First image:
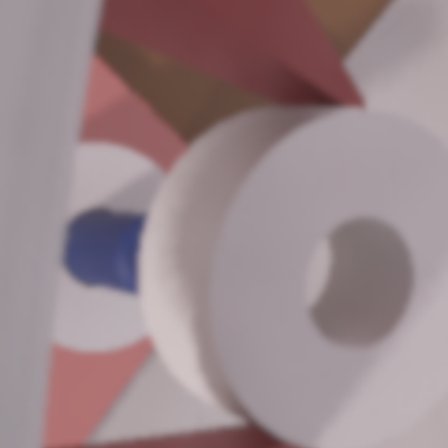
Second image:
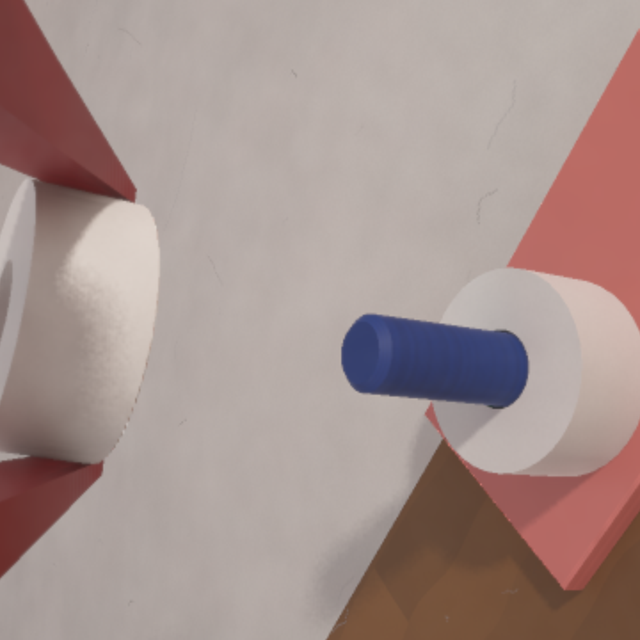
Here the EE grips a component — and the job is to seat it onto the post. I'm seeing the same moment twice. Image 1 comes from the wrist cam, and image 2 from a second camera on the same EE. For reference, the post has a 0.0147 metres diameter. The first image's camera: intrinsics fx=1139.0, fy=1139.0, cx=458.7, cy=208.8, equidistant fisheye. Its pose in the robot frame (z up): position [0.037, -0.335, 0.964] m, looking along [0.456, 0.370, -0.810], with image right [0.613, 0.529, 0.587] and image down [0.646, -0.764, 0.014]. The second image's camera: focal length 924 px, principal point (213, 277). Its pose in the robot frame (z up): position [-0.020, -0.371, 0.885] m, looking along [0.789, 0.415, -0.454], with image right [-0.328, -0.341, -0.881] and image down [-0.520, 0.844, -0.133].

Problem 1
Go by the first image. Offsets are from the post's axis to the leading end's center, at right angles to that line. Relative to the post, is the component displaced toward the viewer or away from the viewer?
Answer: Toward the viewer
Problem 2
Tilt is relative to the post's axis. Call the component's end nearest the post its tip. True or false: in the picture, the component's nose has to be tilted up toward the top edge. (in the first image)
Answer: False
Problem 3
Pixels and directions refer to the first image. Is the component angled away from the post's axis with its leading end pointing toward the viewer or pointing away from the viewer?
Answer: Toward
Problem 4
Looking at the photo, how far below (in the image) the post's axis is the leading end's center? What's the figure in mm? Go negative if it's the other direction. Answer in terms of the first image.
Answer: -1.4
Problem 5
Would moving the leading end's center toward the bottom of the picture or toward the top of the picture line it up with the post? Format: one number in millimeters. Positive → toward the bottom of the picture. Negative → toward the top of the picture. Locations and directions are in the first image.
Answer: 1.4
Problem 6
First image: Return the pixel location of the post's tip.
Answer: (159, 256)
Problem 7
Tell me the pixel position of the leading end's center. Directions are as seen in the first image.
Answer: (279, 263)
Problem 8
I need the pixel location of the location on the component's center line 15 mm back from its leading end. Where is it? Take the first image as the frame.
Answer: (347, 280)
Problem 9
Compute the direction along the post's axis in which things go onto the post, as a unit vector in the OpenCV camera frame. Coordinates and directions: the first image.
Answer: [-0.59, -0.01, 0.81]
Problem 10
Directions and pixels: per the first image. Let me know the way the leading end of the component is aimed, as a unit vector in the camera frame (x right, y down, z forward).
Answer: [-0.66, -0.10, 0.75]
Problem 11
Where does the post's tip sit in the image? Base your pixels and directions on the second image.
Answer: (359, 352)
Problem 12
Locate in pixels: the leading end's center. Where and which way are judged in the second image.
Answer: (114, 332)
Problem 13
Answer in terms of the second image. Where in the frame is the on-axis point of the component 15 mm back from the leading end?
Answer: (19, 314)
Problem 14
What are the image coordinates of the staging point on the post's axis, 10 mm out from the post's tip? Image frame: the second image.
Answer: (313, 347)
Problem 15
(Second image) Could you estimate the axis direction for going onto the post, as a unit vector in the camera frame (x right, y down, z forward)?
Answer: [0.88, 0.13, 0.45]
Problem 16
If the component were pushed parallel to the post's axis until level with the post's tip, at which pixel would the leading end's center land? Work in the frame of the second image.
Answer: (365, 361)
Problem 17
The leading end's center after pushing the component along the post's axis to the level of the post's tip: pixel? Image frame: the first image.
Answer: (149, 246)
